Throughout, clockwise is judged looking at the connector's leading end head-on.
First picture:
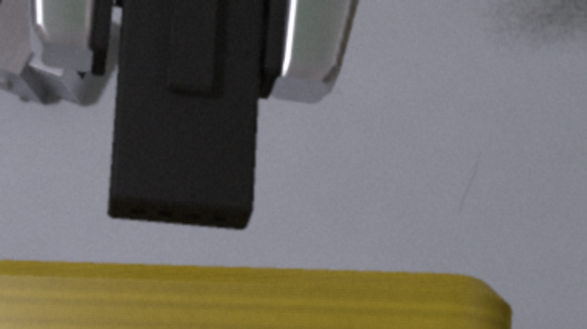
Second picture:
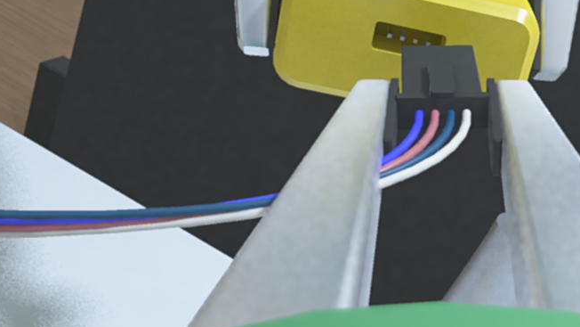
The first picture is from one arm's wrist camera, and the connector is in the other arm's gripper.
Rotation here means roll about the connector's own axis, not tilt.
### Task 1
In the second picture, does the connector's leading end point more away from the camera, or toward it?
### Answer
away
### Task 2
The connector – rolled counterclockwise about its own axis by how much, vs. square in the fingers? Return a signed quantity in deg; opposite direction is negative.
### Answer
0
